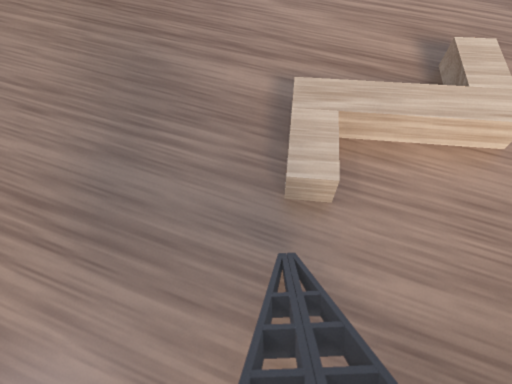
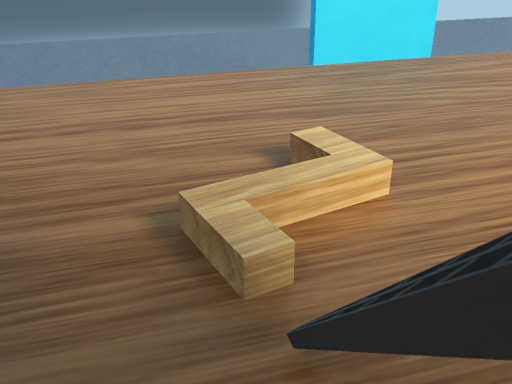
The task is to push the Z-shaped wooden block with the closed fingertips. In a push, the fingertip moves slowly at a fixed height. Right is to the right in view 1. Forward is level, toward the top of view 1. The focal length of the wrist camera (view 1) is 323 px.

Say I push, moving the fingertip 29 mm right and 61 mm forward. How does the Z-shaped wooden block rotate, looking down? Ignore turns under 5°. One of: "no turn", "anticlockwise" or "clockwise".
clockwise

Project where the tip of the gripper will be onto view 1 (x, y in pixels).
(340, 137)
